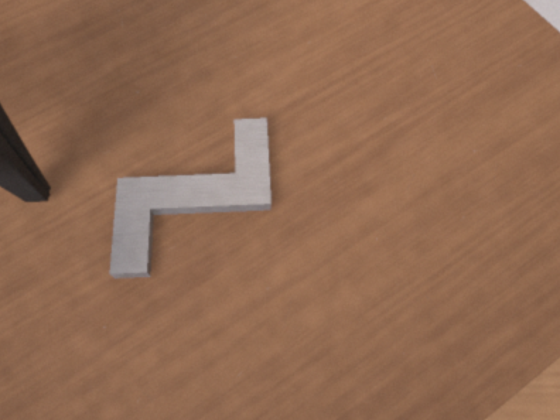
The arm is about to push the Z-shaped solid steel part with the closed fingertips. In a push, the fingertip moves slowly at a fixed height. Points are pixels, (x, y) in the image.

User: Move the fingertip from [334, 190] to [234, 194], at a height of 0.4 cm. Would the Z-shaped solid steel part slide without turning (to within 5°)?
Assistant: Yes.

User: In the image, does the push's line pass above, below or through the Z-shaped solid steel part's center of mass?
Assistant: Through it

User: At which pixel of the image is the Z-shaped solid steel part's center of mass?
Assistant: [194, 194]

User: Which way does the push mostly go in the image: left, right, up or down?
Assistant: left
